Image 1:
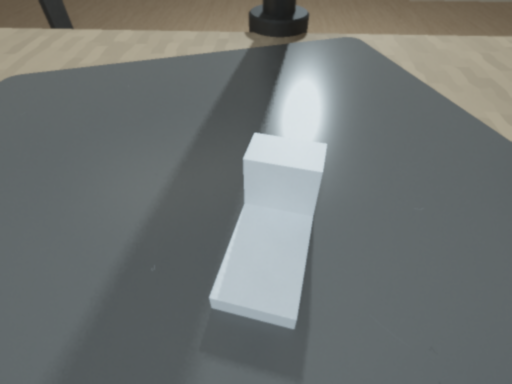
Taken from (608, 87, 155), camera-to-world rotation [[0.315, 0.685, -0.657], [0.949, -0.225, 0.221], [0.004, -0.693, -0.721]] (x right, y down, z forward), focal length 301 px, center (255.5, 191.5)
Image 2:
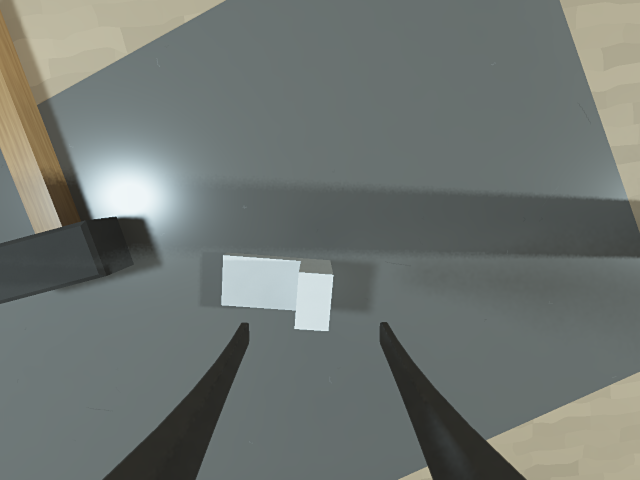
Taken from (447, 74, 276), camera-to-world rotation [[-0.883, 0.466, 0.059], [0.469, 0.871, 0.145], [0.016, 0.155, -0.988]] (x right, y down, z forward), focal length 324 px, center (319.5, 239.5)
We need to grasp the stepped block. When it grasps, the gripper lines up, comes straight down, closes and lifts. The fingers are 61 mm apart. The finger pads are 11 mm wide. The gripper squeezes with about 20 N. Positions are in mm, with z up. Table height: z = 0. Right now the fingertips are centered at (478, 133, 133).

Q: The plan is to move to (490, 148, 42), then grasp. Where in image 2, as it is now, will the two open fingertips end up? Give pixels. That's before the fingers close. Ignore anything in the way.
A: (269, 303) and (350, 303)

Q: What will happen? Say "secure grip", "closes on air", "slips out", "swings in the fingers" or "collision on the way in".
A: secure grip

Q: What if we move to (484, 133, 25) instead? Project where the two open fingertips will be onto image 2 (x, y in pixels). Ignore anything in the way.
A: (269, 276) and (345, 276)

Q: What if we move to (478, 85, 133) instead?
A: (195, 243) and (332, 243)

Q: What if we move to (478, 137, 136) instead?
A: (252, 343) and (385, 343)

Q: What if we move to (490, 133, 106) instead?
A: (239, 321) and (350, 321)
